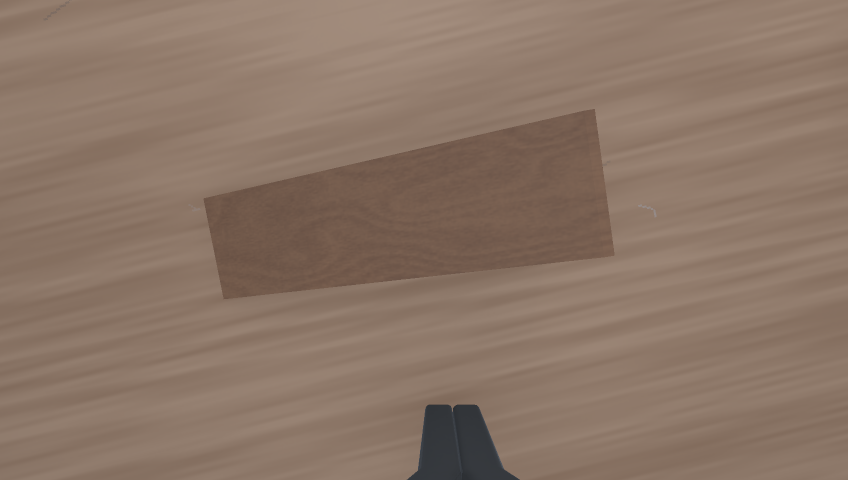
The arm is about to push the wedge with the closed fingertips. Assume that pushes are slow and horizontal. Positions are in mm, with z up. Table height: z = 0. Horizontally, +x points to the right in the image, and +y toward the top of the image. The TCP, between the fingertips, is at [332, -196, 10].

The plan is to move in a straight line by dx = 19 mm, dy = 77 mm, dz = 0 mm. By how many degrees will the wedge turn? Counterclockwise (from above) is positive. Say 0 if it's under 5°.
39

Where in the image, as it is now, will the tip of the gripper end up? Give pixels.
[529, 138]

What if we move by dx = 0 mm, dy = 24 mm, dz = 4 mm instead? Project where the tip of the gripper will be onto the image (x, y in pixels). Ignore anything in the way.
[453, 351]
